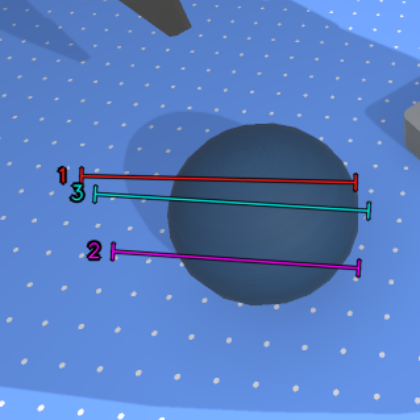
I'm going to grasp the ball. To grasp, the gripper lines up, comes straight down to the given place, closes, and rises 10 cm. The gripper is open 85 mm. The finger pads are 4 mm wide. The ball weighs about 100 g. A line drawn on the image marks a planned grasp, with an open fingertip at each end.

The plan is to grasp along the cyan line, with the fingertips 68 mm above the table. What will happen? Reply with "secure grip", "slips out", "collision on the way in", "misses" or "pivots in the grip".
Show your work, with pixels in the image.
Open fingertips: (95, 194) and (368, 210)
Way in: clear.
Between the pads: nothing. They close 3 mm short of it.
Answer: misses
